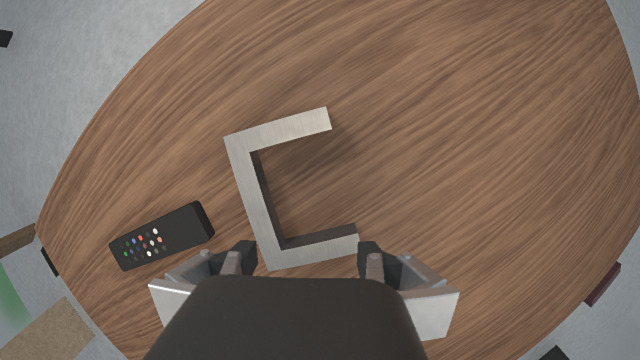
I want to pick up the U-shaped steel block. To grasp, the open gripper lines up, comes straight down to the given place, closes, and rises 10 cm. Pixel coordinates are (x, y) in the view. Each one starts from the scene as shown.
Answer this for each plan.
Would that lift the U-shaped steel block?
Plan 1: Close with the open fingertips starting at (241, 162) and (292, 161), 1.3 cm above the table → No
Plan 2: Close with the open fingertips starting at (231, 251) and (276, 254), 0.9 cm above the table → No
